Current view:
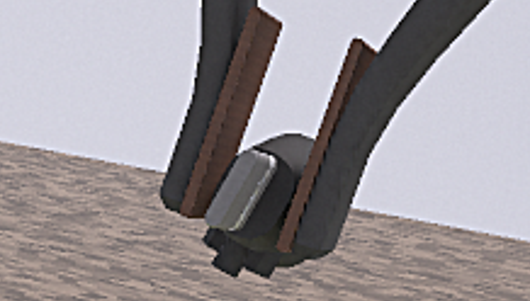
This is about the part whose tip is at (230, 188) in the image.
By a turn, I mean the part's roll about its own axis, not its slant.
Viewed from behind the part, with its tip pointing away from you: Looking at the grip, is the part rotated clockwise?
No
